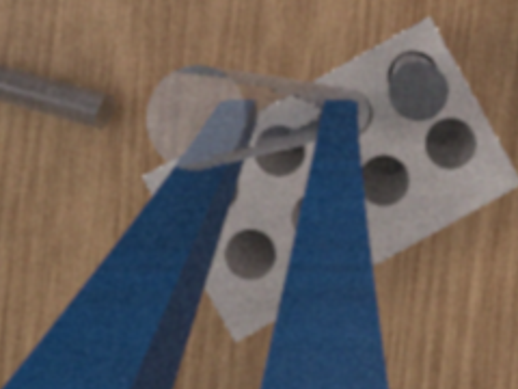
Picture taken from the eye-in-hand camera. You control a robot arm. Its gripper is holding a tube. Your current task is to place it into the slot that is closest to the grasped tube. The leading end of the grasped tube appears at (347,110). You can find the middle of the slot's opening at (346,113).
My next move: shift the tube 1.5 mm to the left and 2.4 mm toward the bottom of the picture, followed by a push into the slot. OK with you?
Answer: No. Swing the tube's tail end 6.6° to the right and 6.3° toward the bottom of the picture, pivoting on its leading end. Then make that move, and slide it straight in.
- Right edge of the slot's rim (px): (372,113)
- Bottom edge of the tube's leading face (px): (347,131)
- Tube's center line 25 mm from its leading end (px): (326,111)
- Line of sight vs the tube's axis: 11.8°
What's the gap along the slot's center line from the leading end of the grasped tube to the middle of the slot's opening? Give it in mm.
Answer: Can't tell exactly when looking along the axis: probably 1 to 20 mm. A side view would help.
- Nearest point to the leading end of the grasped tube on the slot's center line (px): (342,119)
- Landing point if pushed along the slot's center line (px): (351,106)
